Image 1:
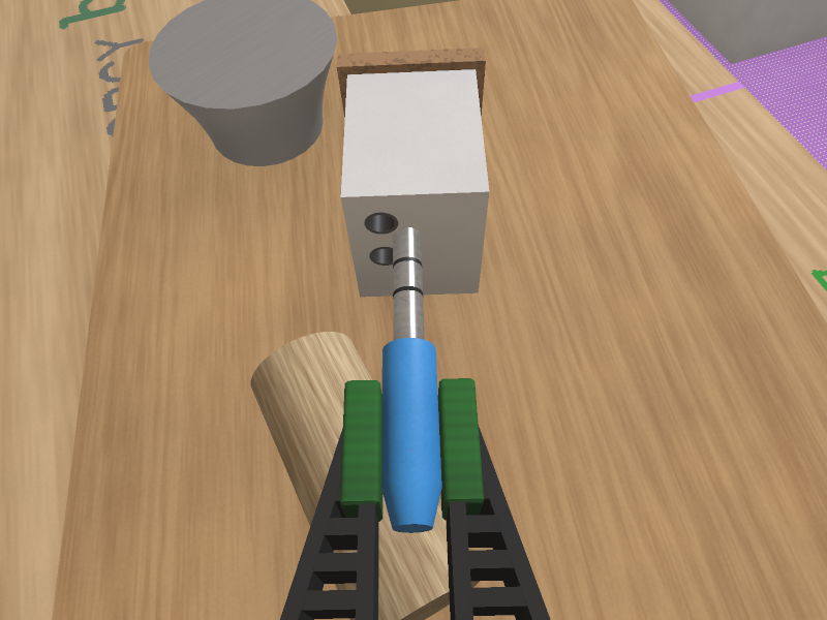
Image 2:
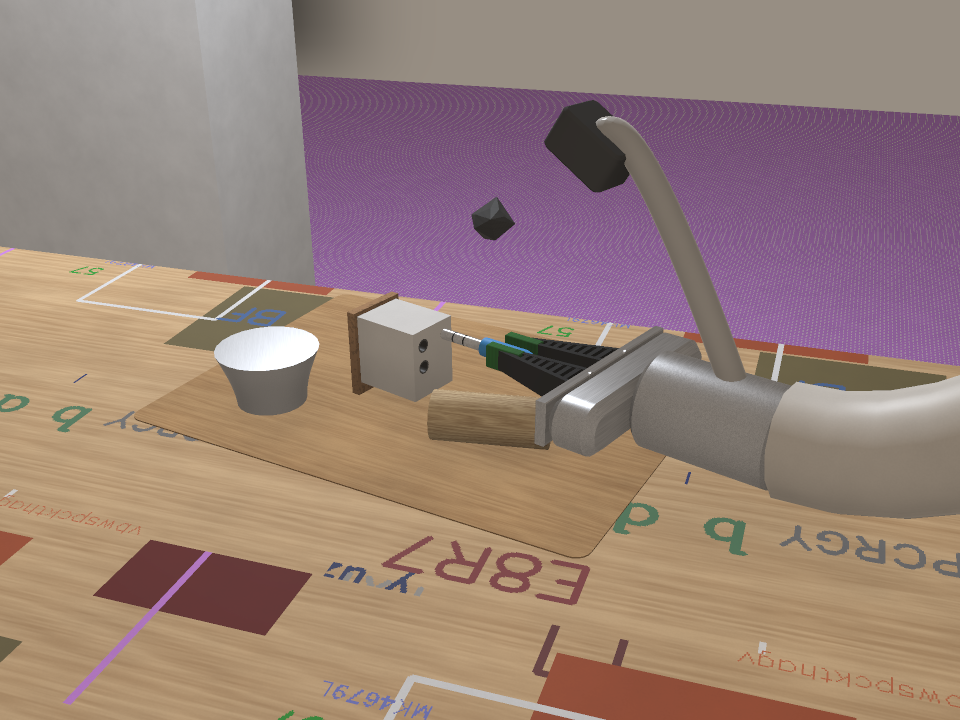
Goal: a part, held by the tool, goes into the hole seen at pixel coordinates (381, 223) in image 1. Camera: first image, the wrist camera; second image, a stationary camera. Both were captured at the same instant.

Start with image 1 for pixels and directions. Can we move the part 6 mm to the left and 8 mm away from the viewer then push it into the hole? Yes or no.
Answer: Yes. It's already straight, so go ahead.
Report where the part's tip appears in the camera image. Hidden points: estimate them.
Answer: [406, 232]
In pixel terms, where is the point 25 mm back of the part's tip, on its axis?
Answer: [408, 329]
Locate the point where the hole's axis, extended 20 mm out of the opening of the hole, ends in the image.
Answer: [380, 291]
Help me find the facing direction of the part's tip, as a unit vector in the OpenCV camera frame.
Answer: [-0.02, -0.85, 0.52]
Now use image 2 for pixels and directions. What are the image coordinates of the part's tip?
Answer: [442, 333]
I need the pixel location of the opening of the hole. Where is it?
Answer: [423, 345]
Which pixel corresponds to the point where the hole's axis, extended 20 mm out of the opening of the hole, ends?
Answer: [450, 354]
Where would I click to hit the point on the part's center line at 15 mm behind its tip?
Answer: [463, 339]
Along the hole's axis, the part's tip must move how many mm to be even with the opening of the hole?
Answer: 10 mm
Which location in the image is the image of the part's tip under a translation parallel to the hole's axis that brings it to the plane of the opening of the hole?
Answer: [430, 329]
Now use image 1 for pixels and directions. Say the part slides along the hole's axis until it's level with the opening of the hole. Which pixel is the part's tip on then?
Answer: [406, 200]
